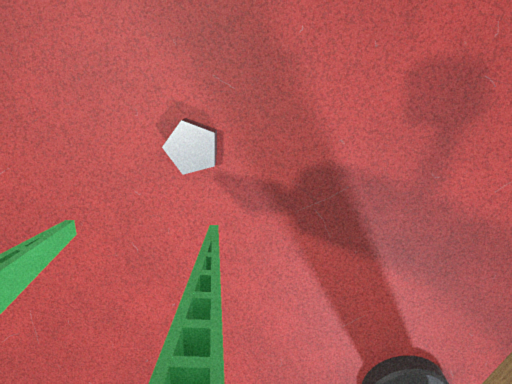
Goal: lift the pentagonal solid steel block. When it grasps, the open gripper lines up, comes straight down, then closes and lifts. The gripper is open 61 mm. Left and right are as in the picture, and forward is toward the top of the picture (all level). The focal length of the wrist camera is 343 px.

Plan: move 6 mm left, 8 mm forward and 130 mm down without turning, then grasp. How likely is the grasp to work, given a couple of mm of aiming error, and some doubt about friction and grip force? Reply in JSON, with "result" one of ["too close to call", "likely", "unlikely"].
{"result": "likely"}

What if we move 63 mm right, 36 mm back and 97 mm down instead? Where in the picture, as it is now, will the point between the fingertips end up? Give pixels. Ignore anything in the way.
(273, 215)

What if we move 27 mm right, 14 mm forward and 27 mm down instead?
(208, 180)

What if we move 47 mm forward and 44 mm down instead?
(159, 111)

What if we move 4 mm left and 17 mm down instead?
(145, 214)
